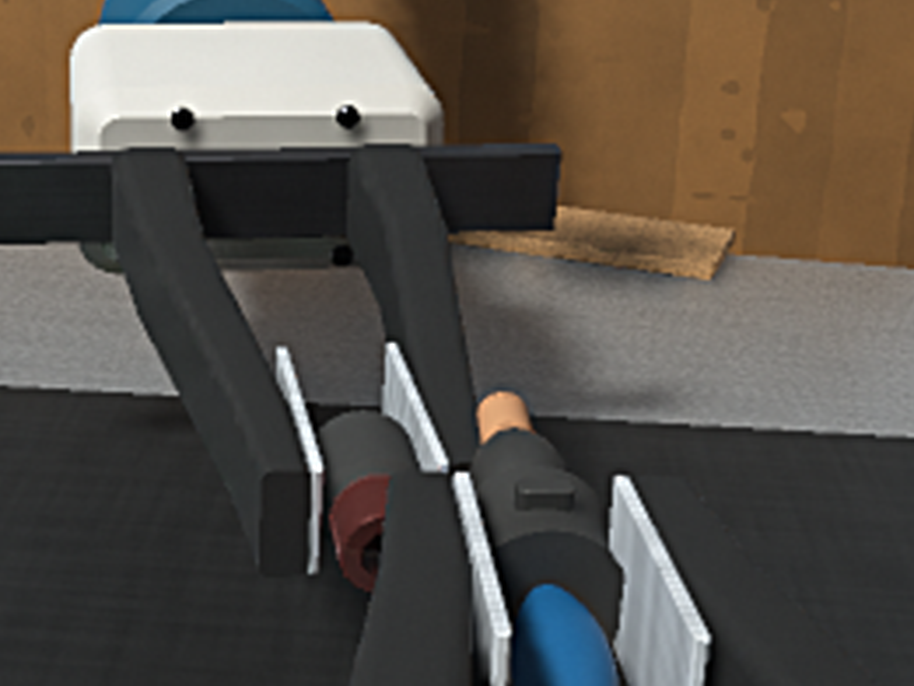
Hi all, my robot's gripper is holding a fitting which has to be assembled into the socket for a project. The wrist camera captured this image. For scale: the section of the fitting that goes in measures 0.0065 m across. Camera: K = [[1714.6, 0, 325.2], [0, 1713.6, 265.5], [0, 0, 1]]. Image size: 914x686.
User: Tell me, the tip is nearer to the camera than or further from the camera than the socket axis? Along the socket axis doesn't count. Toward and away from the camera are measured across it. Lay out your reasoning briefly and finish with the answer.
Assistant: Tip at (502,413), socket at (387,555)
Gap along the axis ≈ 3.0 mm
Pushed straight in, it lands at (497,402)
Its miss has a component of 106.9 px nearer to the camera
Scale that way ≈ 6.48 px/mm
Offset = 106.9 / 6.48 = 16.5 mm
Final answer: nearer
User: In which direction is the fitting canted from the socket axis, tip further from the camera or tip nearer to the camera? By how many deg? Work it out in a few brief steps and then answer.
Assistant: If it were straight, the fitting would be seen about 31° from end-on
It's seen about 28° from end-on
Its rear end leans 31 - 28 = 3° nearer to the camera, so its tip points further from the camera
Final answer: 3° further
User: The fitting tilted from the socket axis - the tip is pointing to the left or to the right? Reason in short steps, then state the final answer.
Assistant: Tip at (502,413)
50 mm back along its center line: (556,641)
If it were straight, that would be at (608,647)
The difference has a component of 47.8 px to the left
At about 9.91 px/mm, that's 47.8 / 9.91 = 4.8 mm
Its rear end leans asin(4.8 / 50) = 6° that way, so its tip points to the right
Final answer: right
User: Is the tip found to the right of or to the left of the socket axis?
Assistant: right
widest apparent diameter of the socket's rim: 55 px
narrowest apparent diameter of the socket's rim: 46 px
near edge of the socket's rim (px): (379,533)
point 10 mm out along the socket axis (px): (399,598)
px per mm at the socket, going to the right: 7.5
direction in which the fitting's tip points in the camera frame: [-0.01, -0.38, 0.92]
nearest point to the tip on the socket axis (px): (391,567)
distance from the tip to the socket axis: 26.2 mm
